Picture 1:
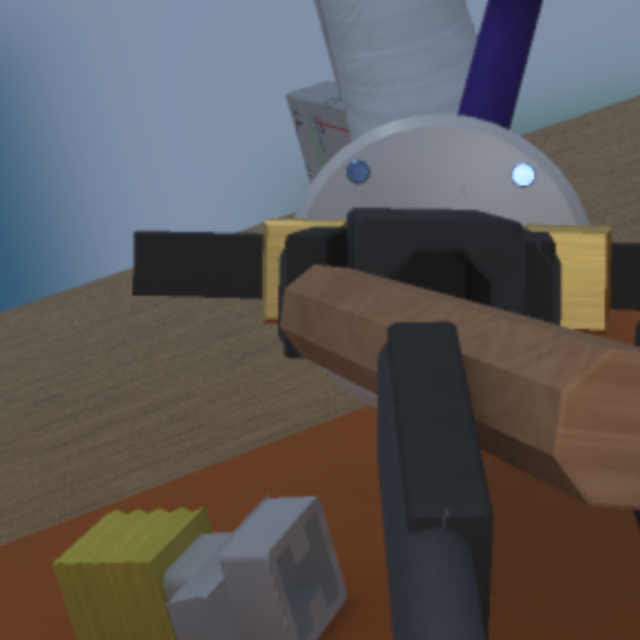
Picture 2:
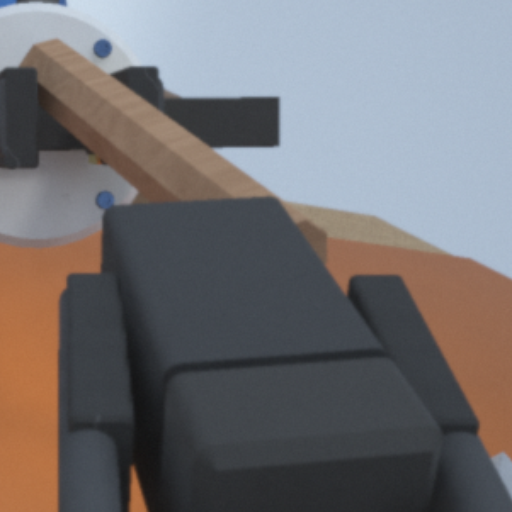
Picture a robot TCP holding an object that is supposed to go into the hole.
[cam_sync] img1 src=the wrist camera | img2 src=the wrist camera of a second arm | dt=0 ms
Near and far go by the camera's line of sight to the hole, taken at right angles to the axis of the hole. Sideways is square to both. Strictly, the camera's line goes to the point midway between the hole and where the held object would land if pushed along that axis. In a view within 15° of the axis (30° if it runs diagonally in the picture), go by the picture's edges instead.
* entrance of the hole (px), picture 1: [439, 304]
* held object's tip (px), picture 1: [326, 312]
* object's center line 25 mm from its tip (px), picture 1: [381, 333]
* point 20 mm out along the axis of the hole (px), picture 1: [453, 319]
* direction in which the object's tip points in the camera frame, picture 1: [-0.29, -0.02, 0.96]
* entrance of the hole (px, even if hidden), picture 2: [187, 278]
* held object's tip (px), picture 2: [291, 261]
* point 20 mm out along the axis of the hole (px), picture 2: [156, 213]
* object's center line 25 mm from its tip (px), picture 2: [205, 194]
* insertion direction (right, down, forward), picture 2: [0.14, 0.44, -0.89]
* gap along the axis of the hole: 4.2 mm
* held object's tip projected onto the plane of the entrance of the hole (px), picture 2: [300, 276]
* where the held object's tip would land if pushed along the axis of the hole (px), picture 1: [325, 309]
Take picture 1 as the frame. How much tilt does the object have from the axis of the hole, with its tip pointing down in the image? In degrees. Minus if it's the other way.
-1
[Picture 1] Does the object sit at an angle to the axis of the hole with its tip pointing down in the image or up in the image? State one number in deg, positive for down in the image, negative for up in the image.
-1
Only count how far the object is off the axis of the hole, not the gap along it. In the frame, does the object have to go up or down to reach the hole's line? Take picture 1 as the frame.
It has to go up in the frame.
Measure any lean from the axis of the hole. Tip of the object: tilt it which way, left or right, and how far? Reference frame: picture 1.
16° to the right
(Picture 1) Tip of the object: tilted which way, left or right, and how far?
16° to the left
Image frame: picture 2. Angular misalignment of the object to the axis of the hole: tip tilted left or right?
right
